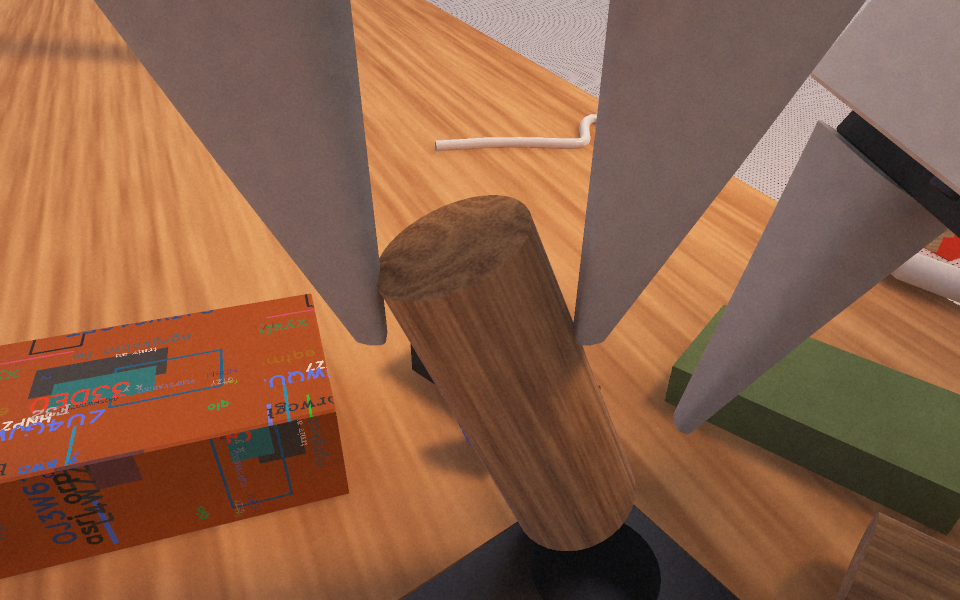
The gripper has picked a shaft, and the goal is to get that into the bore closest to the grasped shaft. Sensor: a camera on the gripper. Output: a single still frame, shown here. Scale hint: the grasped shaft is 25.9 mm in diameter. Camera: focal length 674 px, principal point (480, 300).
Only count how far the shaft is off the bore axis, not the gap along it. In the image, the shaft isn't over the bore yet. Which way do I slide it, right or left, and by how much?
Right, 6.7 mm
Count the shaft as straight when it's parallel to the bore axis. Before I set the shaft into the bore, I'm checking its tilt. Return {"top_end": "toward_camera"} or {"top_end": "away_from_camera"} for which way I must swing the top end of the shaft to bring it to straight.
{"top_end": "away_from_camera"}
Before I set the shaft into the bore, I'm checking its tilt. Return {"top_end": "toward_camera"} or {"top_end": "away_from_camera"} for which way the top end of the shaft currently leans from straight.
{"top_end": "toward_camera"}
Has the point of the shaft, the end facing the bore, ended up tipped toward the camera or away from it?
Away from it
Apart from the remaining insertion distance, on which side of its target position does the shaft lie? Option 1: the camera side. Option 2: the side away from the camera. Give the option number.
2
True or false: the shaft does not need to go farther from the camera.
True
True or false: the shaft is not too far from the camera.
False
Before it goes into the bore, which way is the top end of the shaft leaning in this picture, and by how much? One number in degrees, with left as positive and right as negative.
20°
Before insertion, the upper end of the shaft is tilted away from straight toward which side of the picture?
Left
